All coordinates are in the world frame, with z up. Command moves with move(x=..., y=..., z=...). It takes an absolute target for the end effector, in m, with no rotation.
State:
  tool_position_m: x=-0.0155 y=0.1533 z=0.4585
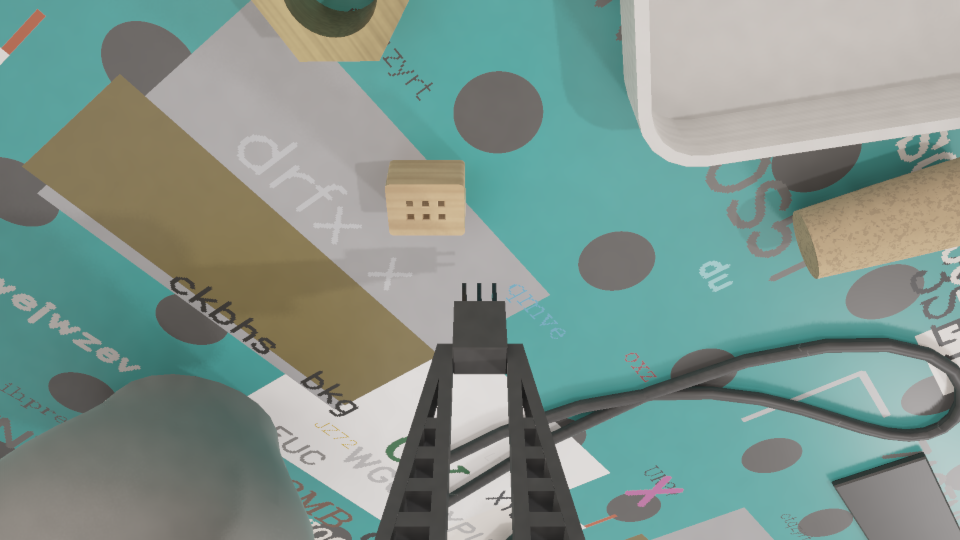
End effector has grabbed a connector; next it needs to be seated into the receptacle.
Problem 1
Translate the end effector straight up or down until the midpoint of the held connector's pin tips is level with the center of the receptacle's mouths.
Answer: move(x=-0.0155, y=0.1533, z=0.4554)
